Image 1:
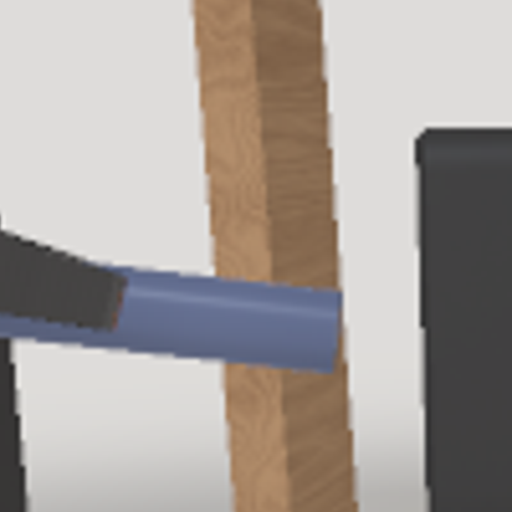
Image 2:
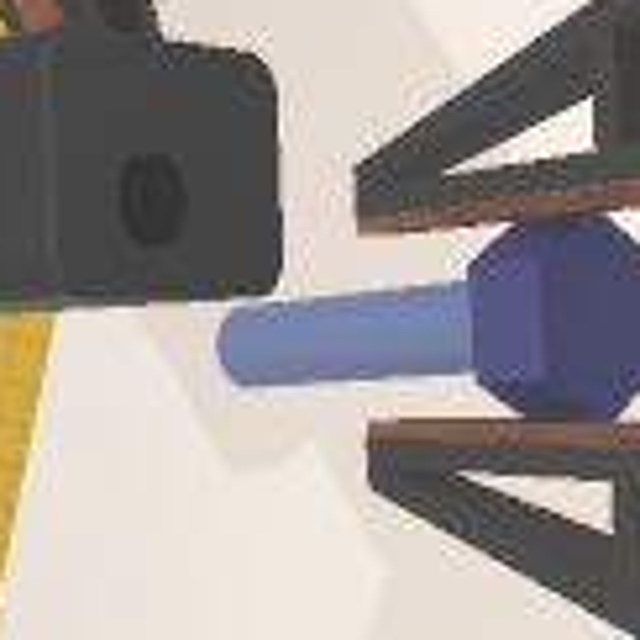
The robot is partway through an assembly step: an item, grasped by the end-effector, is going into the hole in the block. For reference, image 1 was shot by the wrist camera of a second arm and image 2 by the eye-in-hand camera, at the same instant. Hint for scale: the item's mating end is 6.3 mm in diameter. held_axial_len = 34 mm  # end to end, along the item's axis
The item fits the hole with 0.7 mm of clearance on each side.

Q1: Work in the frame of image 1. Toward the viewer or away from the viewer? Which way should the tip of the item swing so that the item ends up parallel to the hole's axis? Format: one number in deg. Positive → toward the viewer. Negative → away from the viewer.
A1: +2

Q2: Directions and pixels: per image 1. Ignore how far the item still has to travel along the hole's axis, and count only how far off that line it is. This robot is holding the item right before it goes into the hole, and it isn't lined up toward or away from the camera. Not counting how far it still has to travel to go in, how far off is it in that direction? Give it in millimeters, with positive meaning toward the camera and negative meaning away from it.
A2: -11 mm

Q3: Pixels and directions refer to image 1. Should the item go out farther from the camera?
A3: No

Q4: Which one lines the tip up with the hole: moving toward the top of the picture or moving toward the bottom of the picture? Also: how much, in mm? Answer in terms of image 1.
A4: 2 mm up

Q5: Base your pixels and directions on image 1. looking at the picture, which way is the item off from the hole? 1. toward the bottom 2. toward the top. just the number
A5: 1

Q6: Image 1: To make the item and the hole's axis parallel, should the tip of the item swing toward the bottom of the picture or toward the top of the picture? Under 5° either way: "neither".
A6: up
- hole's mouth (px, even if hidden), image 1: (425, 297)
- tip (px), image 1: (337, 332)
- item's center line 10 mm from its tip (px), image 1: (202, 317)
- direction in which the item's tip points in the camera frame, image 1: [0.99, 0.11, 0.12]
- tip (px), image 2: (248, 346)
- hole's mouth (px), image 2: (153, 200)
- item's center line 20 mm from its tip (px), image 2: (439, 329)
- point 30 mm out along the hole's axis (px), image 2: (476, 165)
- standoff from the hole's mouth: 7 mm
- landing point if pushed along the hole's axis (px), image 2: (179, 350)
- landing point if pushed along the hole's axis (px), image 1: (431, 330)

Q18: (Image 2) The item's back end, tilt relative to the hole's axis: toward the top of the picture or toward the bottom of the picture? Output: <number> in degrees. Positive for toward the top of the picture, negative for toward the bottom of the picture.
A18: +2

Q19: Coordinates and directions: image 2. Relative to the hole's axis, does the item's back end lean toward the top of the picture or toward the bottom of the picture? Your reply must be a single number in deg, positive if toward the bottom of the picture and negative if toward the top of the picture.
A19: -2
